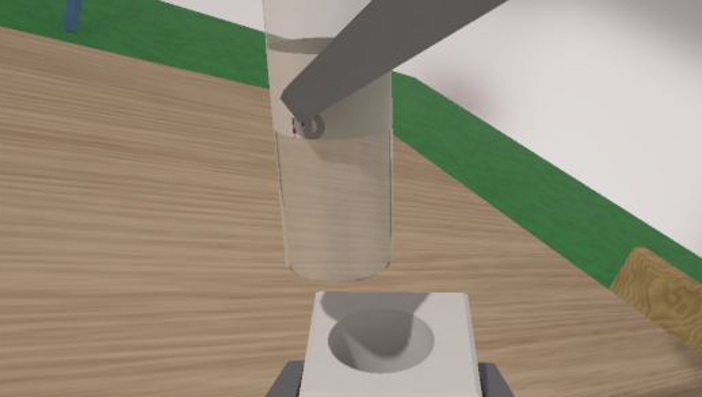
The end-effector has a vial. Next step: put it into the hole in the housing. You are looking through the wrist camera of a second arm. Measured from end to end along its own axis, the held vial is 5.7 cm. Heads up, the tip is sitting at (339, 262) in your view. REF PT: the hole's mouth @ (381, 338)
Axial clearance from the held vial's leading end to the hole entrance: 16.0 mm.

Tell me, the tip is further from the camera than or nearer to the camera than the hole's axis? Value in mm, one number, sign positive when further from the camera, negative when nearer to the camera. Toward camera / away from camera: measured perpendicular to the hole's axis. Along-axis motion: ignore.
5.8
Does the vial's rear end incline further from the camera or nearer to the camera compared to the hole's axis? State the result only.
further
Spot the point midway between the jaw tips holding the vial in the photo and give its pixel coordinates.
(308, 90)
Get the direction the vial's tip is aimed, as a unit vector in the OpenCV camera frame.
[0.00, 0.87, 0.49]
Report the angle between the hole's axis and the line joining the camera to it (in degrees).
52 degrees
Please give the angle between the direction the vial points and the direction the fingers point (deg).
54 degrees
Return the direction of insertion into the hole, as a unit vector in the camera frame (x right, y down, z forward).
[-0.02, 0.80, 0.60]
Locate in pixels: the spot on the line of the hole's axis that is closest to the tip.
(381, 276)
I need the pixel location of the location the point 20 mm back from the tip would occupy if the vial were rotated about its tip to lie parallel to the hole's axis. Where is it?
(336, 173)
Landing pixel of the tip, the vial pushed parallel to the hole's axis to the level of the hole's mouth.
(342, 323)
